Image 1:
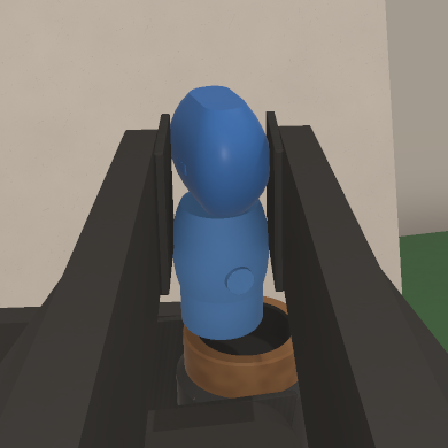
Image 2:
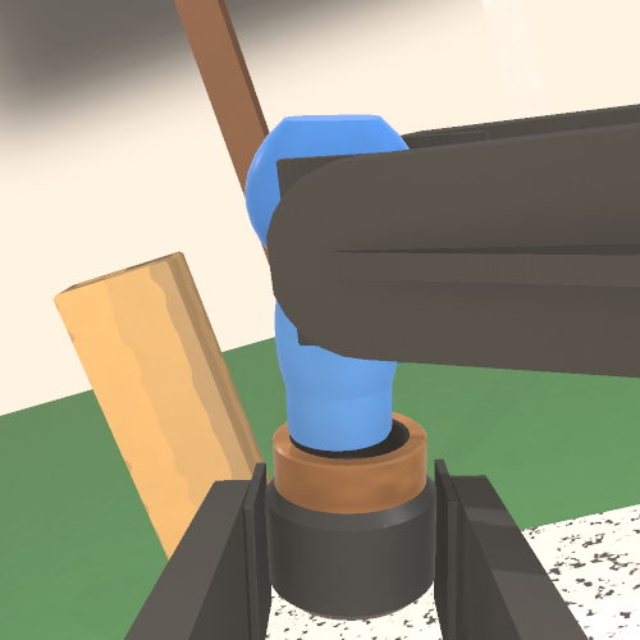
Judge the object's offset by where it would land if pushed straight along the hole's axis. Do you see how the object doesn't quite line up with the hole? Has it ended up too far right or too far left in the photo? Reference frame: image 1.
It's ended up too far left.

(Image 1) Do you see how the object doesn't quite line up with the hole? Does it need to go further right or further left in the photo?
It needs to go further right.

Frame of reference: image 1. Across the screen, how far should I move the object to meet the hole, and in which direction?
4 mm to the right
